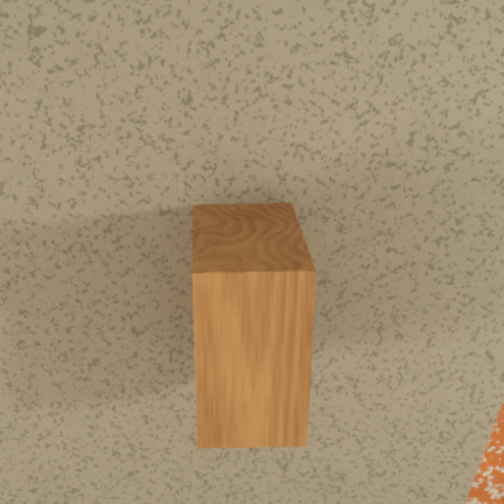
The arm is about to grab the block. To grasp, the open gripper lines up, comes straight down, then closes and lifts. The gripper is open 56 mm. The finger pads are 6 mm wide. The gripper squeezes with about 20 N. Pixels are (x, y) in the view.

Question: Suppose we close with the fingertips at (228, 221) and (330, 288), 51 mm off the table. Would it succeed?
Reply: No.
